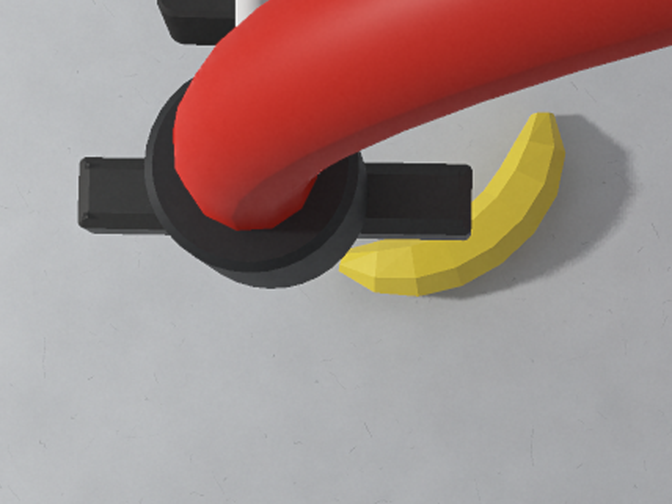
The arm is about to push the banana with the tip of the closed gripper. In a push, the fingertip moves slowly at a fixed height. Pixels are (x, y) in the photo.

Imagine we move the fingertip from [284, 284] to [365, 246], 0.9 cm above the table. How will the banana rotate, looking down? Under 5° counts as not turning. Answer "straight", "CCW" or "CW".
straight
